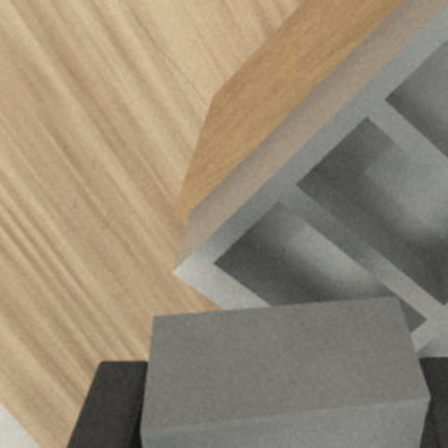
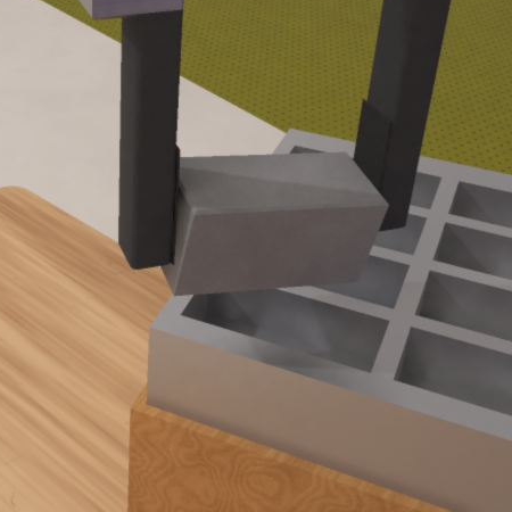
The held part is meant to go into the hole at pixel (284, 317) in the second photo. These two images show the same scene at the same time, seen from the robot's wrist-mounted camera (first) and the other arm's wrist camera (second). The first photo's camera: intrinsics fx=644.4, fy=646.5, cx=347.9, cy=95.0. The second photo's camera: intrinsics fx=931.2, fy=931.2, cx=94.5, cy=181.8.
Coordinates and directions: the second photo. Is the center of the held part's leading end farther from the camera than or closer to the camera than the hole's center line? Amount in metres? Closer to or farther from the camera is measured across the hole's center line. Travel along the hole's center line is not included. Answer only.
0.004 m closer
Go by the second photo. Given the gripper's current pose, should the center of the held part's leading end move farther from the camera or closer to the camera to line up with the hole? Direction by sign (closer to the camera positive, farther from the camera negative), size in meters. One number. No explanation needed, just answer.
-0.004
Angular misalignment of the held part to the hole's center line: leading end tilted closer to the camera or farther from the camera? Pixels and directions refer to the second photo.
Farther
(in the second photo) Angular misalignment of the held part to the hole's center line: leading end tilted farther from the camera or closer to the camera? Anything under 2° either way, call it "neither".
Farther
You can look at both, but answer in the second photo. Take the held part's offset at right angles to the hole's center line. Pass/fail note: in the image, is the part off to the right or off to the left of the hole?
Off to the left
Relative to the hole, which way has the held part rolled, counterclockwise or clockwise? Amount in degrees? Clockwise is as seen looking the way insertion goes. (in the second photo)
42° counterclockwise
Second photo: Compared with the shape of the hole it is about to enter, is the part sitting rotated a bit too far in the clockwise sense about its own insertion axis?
No
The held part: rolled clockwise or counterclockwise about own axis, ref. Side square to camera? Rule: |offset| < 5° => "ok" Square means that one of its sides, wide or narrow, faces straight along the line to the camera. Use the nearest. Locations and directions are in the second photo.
Counterclockwise
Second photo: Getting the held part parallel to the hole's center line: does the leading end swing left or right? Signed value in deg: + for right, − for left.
9
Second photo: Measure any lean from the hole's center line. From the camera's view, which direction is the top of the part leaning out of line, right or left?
Right
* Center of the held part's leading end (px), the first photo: (278, 341)
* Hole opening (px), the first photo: (323, 292)
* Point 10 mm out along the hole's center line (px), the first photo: (325, 316)
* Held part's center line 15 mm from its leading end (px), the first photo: (284, 394)
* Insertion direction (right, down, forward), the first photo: [-0.07, -0.36, 0.93]
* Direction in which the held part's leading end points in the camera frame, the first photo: [-0.18, -0.47, 0.87]
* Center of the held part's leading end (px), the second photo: (251, 261)
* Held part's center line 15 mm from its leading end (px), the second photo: (263, 221)
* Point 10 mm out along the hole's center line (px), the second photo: (287, 291)
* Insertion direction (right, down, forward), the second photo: [0.00, 0.86, 0.51]
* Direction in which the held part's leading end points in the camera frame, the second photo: [-0.14, 0.81, 0.58]
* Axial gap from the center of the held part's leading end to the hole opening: 0.021 m
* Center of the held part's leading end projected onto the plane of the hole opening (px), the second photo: (245, 319)
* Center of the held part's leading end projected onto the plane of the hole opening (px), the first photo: (280, 285)
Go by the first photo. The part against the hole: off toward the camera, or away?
toward the camera
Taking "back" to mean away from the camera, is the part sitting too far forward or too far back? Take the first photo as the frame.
too far forward
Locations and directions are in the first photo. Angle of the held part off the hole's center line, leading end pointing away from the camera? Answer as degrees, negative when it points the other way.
-7
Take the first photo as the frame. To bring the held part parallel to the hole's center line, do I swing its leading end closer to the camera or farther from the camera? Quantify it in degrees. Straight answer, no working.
7° farther
